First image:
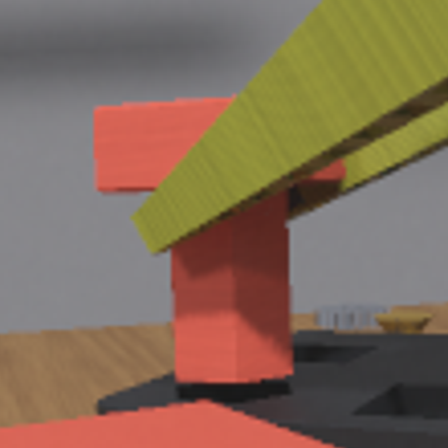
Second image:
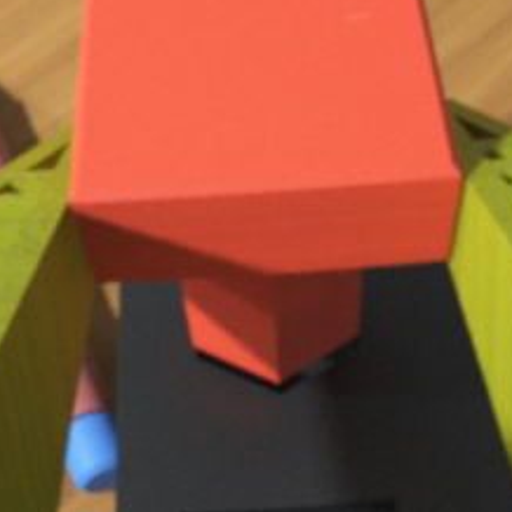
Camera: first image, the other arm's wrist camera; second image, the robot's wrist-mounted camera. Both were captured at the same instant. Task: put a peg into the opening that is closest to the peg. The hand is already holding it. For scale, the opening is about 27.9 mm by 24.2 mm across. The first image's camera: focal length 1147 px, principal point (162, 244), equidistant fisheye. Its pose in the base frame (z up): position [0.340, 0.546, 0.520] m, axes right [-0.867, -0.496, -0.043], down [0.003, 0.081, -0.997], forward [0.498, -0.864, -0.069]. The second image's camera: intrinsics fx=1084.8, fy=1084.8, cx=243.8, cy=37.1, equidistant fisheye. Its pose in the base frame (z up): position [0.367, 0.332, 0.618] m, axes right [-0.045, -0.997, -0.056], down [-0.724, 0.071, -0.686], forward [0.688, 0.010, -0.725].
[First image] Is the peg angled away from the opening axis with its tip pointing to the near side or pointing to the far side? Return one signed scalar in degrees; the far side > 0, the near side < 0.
-0.1
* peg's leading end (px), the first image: (232, 371)
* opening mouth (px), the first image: (233, 389)
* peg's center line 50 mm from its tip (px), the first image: (223, 133)
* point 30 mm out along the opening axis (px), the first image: (228, 248)
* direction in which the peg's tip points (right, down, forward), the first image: [0.04, 1.00, 0.07]
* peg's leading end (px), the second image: (273, 299)
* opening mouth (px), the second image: (274, 312)
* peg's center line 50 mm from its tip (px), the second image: (258, 78)
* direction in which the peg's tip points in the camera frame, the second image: [0.06, 0.69, 0.72]
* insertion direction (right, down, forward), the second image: [0.06, 0.69, 0.73]
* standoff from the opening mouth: 4.0 mm
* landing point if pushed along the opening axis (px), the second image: (274, 312)
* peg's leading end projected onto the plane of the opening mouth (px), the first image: (233, 389)
